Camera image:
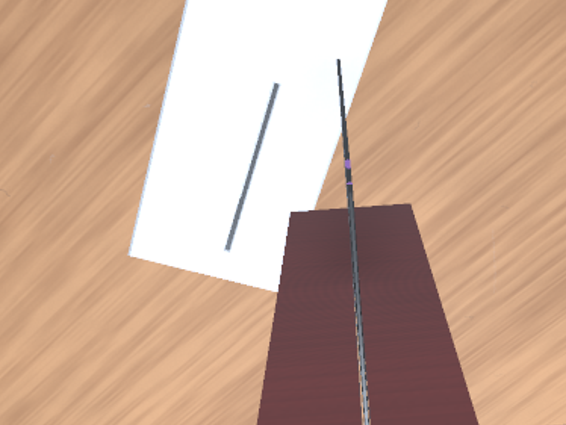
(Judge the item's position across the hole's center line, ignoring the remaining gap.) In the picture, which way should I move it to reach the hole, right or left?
left
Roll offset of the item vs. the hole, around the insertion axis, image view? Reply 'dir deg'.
ccw 22
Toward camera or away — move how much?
8.6 mm away from the camera.
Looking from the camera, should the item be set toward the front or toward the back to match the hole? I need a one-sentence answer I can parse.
It should be set toward the back.
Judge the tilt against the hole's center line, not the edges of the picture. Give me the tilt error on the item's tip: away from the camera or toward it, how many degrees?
Away from the camera, 3°
